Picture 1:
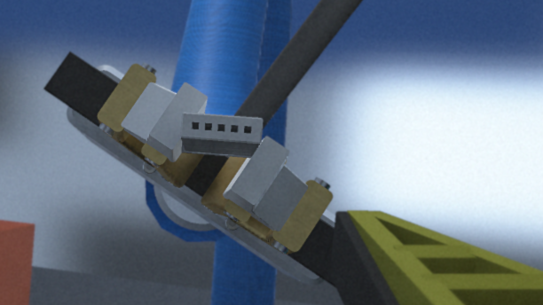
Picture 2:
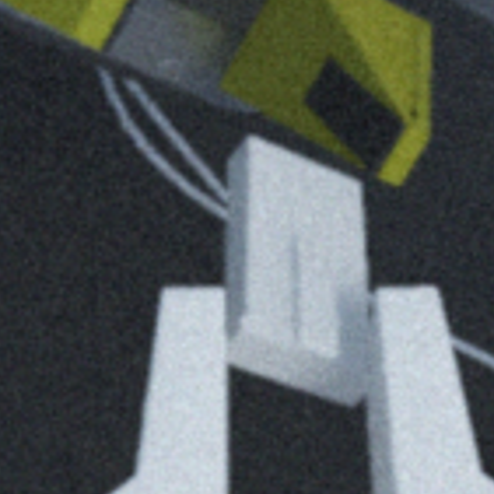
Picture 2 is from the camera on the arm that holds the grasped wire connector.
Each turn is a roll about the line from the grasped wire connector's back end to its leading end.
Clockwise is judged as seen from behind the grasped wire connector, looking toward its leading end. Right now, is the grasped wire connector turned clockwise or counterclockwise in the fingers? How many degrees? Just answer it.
Clockwise, 29°
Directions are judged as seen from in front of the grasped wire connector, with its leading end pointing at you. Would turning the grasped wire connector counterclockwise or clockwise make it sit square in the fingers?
Clockwise
